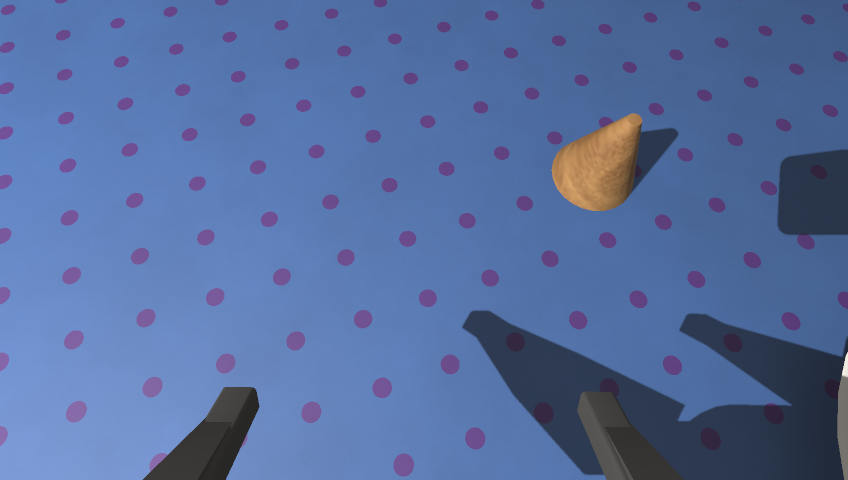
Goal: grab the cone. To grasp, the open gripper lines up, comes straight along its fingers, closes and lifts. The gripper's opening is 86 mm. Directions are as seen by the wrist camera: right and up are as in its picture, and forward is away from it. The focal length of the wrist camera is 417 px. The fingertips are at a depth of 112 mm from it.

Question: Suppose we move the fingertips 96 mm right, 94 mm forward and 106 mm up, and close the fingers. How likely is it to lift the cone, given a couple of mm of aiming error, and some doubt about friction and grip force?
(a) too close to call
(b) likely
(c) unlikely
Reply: a

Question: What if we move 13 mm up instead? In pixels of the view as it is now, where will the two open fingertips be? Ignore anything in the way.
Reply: (258, 349) and (578, 354)

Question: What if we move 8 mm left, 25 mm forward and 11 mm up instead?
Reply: (264, 335) and (525, 339)
